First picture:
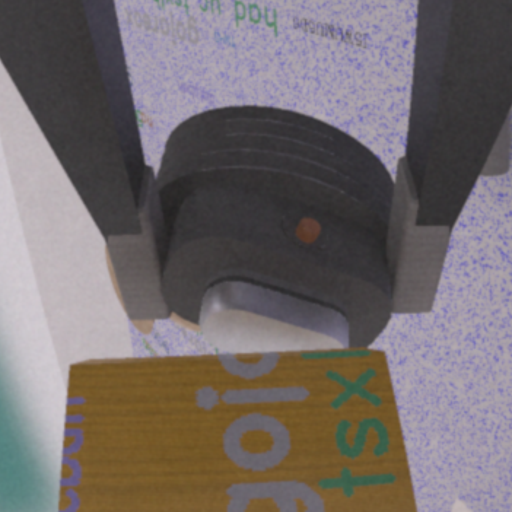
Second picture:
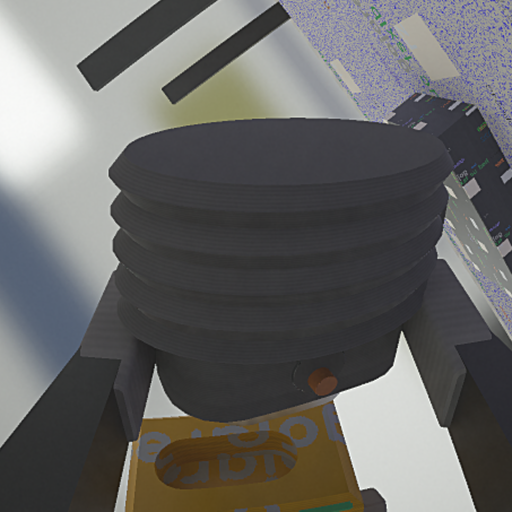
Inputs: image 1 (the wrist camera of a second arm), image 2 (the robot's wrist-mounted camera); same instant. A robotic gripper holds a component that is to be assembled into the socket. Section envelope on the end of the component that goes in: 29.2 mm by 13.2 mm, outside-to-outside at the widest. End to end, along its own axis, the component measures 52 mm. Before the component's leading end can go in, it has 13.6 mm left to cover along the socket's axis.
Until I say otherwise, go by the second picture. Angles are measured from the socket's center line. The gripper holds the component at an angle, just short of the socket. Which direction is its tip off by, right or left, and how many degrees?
Left, 9 degrees
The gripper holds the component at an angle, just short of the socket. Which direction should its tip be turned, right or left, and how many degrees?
Right, 9 degrees
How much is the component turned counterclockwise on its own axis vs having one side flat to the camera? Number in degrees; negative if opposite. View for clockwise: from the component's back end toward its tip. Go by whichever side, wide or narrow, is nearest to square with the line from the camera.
29
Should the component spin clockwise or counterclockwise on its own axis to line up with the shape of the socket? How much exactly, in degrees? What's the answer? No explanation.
clockwise, 18°
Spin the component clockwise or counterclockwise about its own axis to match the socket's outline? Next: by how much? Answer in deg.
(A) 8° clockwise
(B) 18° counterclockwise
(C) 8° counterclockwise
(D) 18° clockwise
D
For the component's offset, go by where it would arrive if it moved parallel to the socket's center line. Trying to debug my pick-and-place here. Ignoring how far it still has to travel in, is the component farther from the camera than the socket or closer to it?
Farther
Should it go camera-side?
Yes.
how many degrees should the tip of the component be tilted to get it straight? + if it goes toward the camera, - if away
-3°
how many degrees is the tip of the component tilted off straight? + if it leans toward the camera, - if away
+3°
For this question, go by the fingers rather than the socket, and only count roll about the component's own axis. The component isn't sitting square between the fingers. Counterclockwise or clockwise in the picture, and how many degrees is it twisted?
Counterclockwise, 23°
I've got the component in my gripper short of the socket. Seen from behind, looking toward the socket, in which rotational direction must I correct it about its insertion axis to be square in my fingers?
Clockwise
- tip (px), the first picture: (274, 343)
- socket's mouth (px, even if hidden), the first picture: (213, 396)
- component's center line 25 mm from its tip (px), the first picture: (280, 249)
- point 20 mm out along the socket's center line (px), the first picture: (207, 301)
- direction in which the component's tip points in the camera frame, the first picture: [-0.15, 0.76, -0.64]
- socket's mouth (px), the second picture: (225, 459)
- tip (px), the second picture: (275, 394)
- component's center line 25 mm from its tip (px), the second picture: (286, 291)
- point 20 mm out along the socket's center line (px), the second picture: (210, 400)
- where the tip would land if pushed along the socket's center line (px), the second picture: (280, 433)
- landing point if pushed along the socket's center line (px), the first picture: (282, 408)
